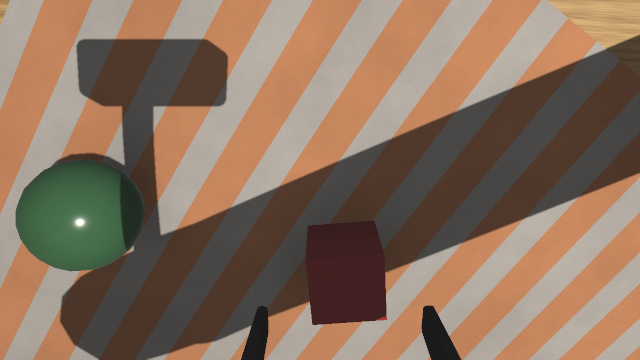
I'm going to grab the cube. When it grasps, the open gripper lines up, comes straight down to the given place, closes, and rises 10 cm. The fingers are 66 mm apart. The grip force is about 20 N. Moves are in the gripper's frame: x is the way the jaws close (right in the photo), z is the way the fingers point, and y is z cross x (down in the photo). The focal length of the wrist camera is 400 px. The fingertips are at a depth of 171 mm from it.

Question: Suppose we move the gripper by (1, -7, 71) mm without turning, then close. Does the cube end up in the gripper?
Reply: Yes

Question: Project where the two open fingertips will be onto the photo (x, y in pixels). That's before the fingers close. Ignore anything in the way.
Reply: (284, 229) and (396, 229)

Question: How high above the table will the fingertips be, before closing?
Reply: 12 mm

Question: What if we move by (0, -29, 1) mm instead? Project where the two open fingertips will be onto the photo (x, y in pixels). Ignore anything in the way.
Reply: (264, 257) and (427, 256)

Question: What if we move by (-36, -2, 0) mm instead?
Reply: (183, 314) and (337, 313)

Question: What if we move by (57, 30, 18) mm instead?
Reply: (391, 344) and (524, 343)

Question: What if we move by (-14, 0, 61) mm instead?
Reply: (256, 249) and (371, 248)

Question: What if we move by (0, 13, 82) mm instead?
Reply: (285, 251) and (389, 250)

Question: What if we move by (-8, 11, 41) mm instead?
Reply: (264, 284) and (387, 284)
